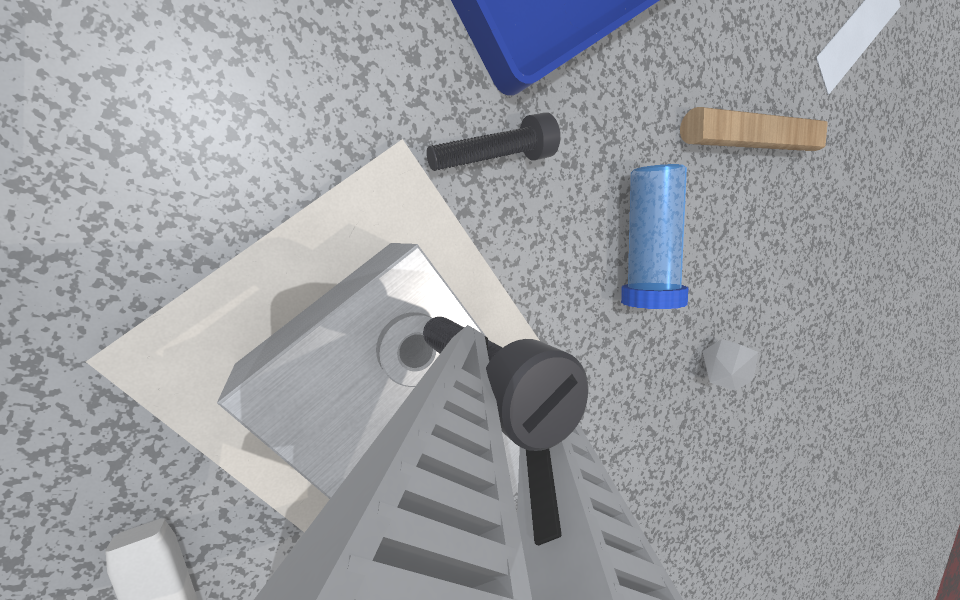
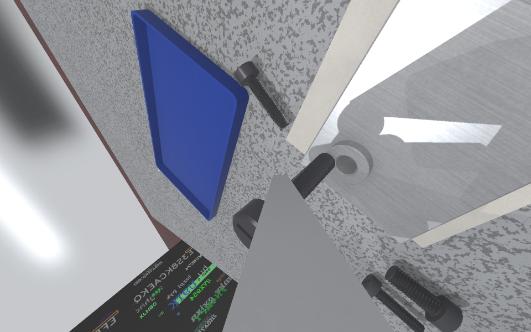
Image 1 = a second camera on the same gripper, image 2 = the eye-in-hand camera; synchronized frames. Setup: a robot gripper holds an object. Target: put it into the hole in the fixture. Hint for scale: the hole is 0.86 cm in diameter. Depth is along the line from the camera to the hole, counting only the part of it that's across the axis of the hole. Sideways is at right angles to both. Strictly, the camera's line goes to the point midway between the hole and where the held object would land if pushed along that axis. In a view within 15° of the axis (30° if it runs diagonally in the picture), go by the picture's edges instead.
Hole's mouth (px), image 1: (417, 351)
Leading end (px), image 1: (437, 331)
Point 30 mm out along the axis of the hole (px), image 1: (462, 393)
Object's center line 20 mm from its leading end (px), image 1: (472, 353)
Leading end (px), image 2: (326, 161)
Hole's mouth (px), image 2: (345, 165)
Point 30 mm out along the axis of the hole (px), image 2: (306, 212)
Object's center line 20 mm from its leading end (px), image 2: (300, 187)
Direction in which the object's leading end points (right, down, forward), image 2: [0.63, -0.47, 0.62]
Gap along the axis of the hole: 3 mm
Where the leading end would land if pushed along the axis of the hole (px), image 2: (329, 157)
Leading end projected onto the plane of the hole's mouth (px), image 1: (434, 329)
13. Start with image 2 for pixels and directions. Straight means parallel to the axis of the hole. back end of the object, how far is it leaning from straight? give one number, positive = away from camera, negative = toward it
-1.8°
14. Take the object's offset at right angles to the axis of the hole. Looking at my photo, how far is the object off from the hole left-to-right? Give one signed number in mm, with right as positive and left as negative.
-7 mm
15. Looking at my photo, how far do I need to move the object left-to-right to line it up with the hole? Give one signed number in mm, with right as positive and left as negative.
+7 mm
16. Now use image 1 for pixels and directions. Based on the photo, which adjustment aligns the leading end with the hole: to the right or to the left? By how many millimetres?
5 mm left
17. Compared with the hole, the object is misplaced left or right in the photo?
Right
